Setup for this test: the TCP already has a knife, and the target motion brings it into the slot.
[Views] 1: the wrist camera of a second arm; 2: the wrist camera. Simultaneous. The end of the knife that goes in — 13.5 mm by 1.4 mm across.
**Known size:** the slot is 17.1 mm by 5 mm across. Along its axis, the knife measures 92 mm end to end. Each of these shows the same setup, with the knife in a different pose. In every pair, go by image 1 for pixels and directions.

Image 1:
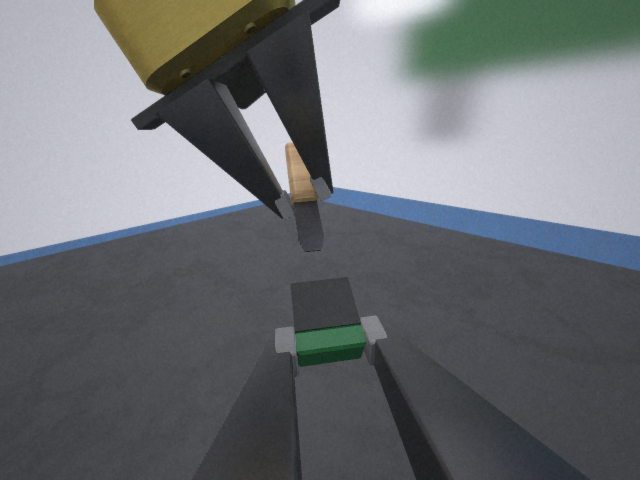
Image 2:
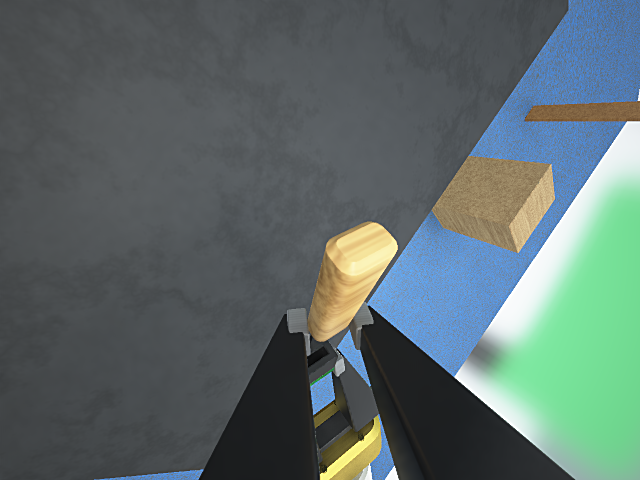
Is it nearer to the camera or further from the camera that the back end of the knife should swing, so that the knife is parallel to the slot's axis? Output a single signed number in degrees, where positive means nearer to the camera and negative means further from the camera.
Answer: -6.6

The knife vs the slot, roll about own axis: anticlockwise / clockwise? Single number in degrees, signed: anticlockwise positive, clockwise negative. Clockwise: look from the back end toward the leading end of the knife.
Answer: 0.3

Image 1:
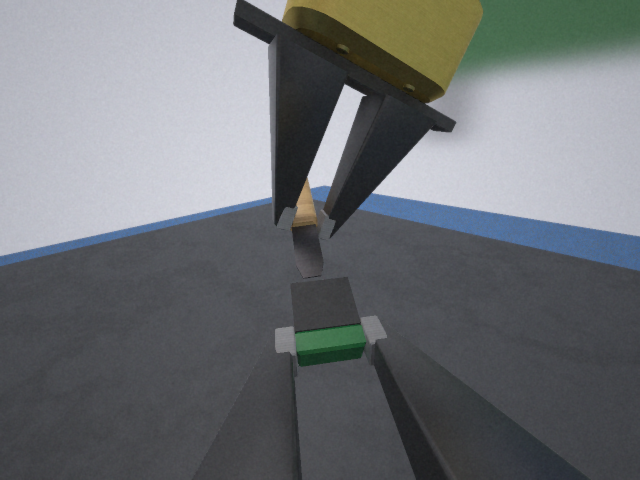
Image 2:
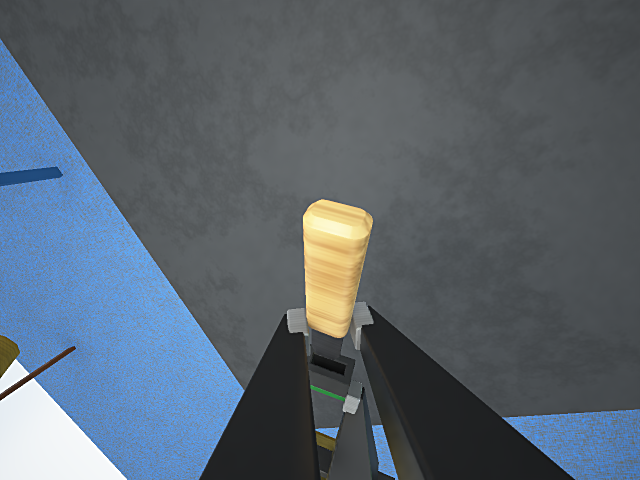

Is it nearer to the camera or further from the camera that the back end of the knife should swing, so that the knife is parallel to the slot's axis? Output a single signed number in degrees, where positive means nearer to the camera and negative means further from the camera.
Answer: -0.4

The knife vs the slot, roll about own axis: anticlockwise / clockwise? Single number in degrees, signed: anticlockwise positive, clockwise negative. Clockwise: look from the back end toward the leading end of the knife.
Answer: -2.8

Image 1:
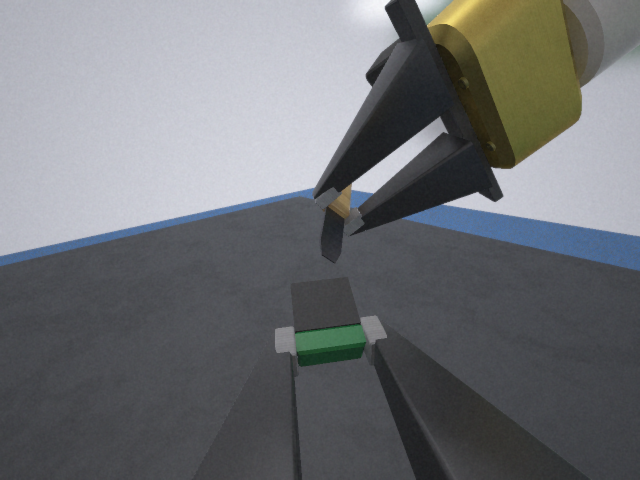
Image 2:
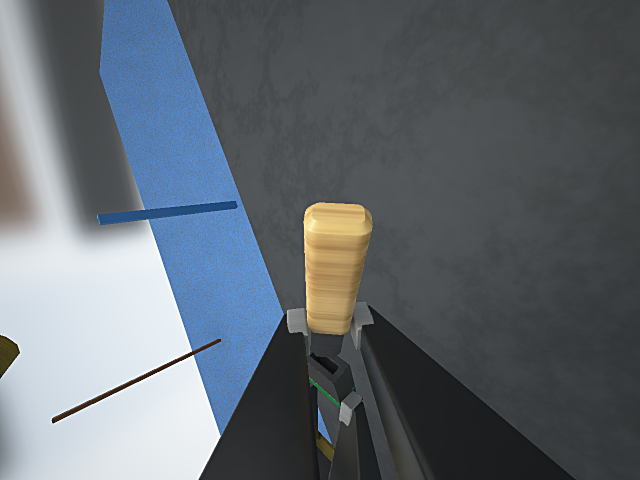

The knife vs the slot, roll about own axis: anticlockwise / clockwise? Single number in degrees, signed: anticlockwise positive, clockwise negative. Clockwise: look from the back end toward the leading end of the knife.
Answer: 38.3

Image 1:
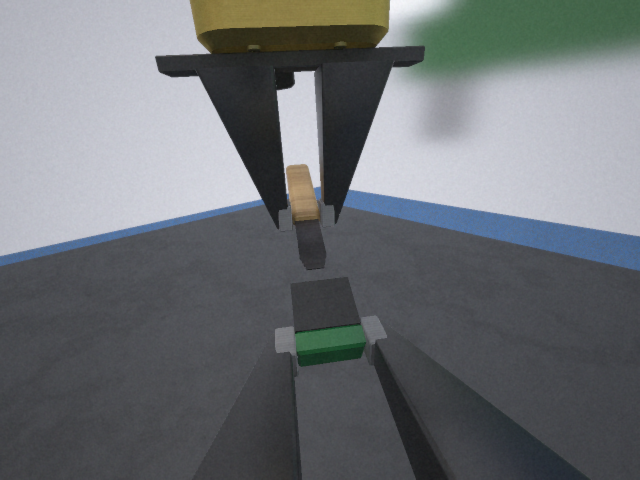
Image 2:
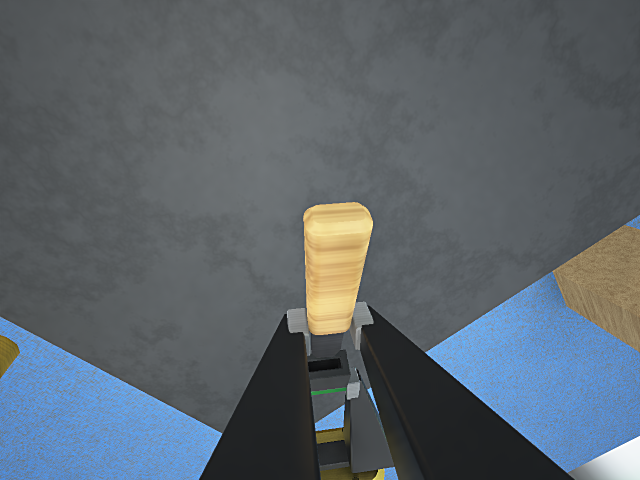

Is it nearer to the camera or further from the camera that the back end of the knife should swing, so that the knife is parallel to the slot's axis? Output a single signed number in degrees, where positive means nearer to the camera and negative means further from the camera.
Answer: 0.0

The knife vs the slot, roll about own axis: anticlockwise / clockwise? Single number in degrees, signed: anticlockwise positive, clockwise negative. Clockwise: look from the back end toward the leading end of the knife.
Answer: 0.0

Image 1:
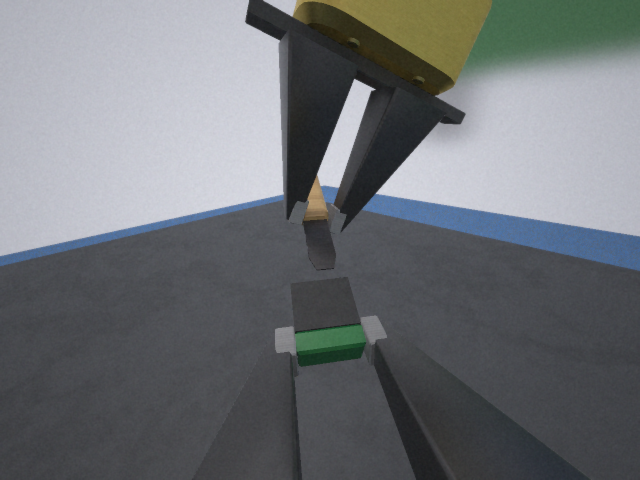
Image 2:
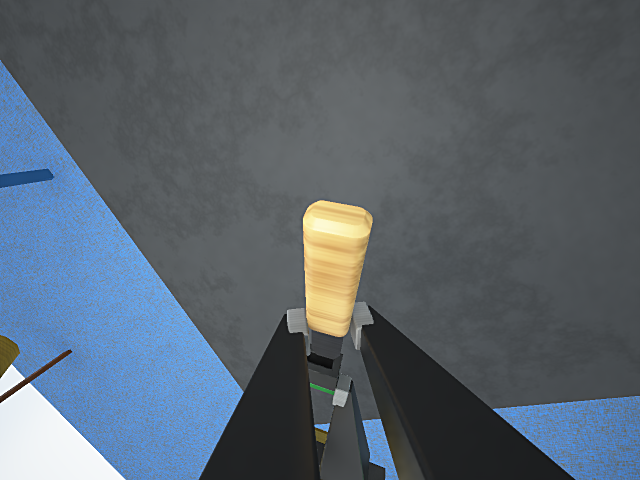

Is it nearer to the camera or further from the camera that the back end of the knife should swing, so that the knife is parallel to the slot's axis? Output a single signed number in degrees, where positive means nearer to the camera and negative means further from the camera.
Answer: 0.0

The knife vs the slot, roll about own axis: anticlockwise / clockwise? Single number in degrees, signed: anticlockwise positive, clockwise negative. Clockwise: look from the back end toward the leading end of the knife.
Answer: 1.7
